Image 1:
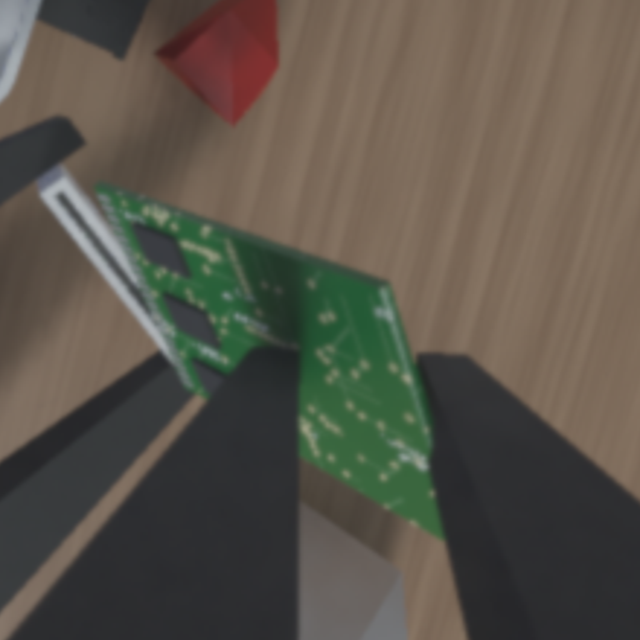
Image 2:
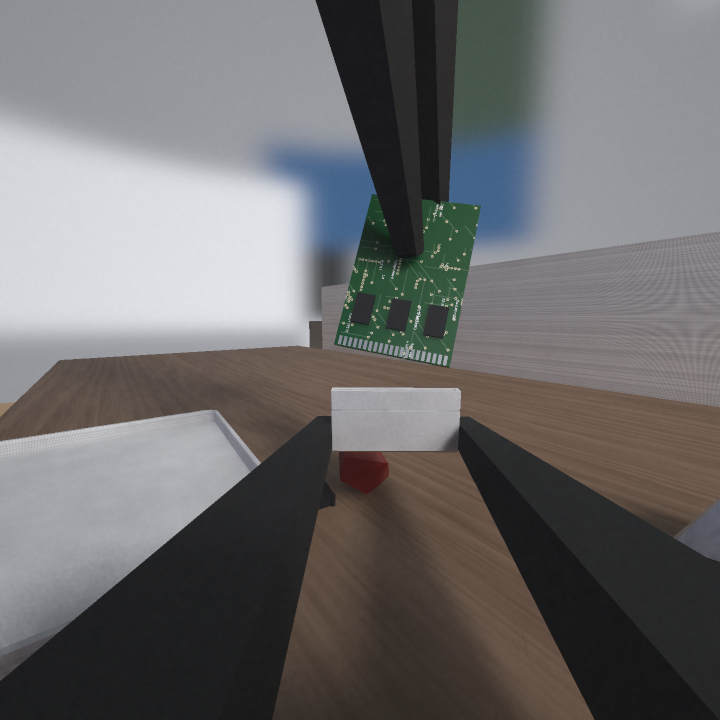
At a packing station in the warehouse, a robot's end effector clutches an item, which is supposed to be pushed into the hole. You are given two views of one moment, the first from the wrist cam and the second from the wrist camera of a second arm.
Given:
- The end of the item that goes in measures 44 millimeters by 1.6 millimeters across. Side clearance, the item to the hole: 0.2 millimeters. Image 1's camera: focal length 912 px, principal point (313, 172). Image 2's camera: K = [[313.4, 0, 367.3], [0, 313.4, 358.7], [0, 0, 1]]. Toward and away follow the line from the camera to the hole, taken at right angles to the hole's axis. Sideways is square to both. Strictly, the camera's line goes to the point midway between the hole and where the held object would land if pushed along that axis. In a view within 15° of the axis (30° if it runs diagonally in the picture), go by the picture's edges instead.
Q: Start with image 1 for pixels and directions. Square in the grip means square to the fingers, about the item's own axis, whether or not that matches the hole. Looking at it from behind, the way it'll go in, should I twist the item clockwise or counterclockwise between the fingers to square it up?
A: clockwise
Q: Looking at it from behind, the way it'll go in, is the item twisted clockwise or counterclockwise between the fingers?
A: counterclockwise
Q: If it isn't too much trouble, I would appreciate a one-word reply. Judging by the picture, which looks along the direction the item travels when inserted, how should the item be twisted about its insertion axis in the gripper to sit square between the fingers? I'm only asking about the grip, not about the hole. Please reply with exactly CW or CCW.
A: CW
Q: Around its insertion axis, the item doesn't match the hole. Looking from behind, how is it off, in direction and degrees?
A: Clockwise by 10°
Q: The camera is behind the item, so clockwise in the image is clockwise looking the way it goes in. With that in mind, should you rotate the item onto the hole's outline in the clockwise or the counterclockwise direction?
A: Rotate it in the counterclockwise direction.
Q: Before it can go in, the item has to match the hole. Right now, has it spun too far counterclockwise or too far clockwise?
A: clockwise
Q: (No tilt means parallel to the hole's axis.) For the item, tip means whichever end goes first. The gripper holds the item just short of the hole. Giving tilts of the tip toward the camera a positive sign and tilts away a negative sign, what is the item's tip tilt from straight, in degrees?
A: +10°
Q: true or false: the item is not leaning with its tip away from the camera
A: true
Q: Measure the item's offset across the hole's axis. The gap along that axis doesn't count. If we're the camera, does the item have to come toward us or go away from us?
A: away from us
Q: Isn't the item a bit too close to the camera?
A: Yes
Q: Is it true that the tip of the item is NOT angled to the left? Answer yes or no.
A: no
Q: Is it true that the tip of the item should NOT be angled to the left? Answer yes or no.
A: yes
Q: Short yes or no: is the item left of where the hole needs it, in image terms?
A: No
